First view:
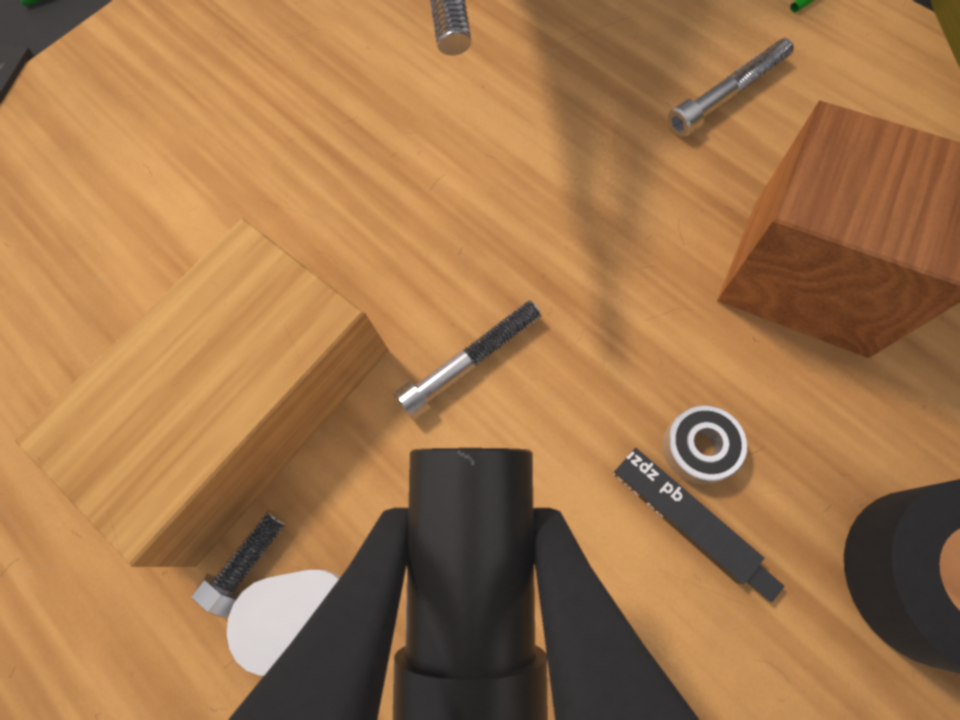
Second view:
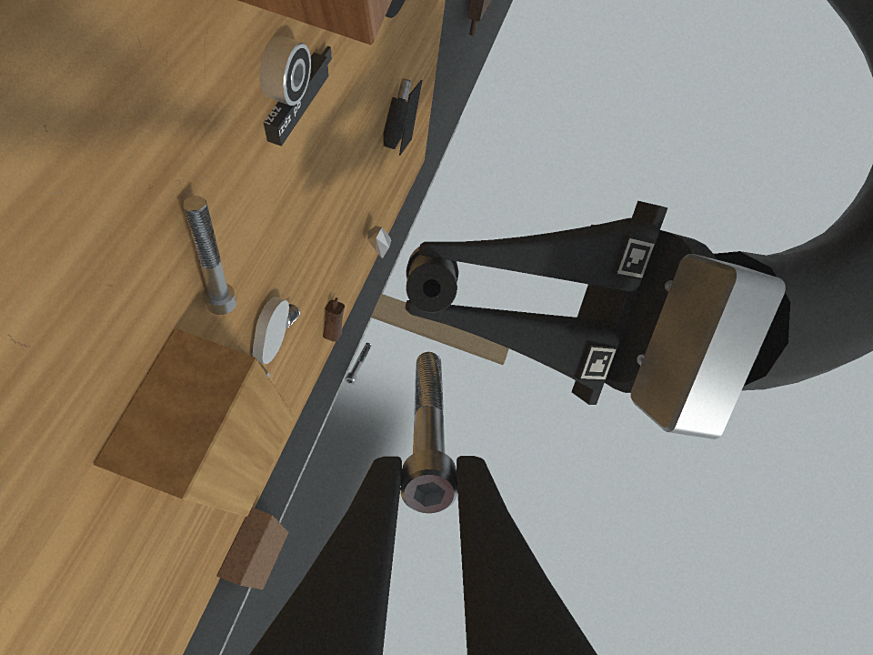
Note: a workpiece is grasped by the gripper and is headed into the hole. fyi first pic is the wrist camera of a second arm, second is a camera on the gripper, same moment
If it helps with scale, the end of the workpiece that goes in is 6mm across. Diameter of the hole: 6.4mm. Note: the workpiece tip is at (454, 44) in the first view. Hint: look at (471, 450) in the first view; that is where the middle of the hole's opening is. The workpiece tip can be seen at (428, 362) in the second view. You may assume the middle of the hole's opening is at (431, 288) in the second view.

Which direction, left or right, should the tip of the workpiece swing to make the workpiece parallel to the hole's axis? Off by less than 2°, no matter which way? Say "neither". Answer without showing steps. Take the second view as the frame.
neither

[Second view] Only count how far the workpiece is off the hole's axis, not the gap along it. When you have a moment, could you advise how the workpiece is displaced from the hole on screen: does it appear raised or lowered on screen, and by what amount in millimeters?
Lowered, 3.1 mm

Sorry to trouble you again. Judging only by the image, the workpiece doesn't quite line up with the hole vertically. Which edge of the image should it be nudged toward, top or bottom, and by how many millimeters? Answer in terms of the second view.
Top, 3.1 mm

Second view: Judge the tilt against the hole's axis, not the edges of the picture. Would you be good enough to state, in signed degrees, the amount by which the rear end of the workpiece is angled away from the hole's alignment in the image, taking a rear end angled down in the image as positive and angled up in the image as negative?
+9°
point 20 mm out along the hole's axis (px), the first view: (471, 317)
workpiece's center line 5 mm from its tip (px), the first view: (450, 17)
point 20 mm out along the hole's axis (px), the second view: (431, 302)
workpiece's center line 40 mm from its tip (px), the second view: (429, 477)
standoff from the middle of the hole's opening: 66.3 mm
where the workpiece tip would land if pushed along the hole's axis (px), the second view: (431, 296)
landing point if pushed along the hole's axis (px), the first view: (450, 449)

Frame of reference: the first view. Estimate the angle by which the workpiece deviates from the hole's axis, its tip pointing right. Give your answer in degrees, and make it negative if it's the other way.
8
